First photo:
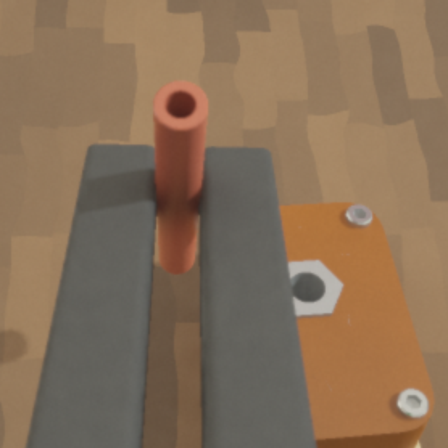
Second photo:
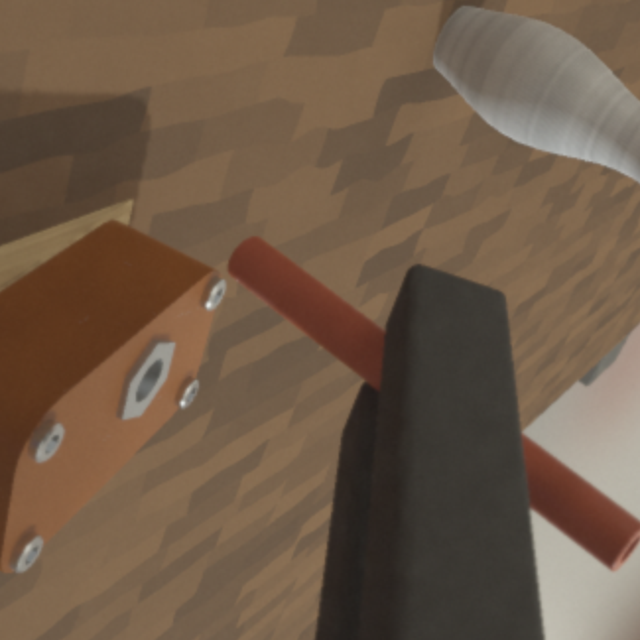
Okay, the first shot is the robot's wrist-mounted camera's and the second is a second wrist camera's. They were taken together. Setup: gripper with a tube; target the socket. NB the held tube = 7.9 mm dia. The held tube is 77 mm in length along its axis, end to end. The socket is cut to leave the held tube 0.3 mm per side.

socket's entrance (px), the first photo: (307, 287)
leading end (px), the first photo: (176, 257)
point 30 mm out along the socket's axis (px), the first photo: (325, 204)
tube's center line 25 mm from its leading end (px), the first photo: (177, 220)
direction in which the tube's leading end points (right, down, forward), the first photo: [-0.04, 0.39, 0.92]
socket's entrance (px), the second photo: (149, 380)
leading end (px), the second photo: (246, 257)
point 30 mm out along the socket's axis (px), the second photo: (300, 458)
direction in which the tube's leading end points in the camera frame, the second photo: [-0.75, -0.54, 0.38]
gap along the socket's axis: 9.5 mm
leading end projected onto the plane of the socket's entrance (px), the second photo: (195, 231)
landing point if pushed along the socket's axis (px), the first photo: (176, 281)
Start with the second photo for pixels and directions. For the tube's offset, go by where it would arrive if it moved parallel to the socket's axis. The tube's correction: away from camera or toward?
Away from the camera.
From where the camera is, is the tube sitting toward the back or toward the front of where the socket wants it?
front
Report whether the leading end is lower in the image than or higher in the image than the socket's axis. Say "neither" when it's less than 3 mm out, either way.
higher
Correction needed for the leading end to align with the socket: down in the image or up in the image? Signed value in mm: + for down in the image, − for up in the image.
25.7
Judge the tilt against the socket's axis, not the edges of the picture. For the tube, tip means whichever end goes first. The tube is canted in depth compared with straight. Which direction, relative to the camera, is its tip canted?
Away from the camera
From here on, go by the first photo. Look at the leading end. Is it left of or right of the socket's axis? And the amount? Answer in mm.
29.9 mm left
